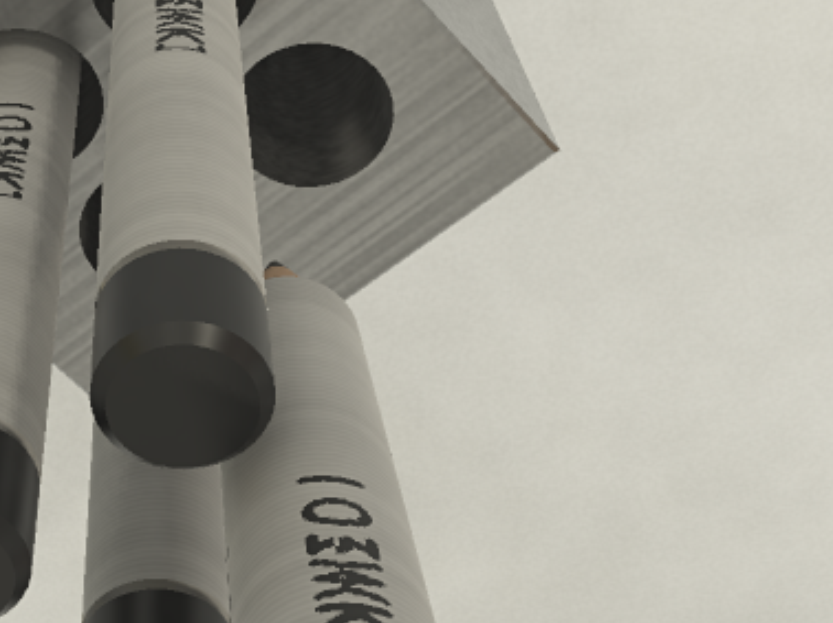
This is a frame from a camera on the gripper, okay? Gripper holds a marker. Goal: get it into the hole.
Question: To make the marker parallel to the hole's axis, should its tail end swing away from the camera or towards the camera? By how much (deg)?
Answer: away, 11°

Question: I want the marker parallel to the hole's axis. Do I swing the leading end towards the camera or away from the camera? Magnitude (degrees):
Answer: towards, 11°

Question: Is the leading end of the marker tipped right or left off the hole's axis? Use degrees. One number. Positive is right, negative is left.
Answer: -1

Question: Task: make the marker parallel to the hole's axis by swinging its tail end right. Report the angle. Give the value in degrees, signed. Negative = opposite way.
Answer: -1

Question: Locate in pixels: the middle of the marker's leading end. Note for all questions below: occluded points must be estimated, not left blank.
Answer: (274, 267)

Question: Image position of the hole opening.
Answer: (310, 116)

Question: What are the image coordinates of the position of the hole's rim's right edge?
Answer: (393, 105)

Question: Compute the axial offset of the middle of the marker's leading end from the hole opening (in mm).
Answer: 25.6 mm

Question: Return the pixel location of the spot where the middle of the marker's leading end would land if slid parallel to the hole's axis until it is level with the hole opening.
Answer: (258, 123)
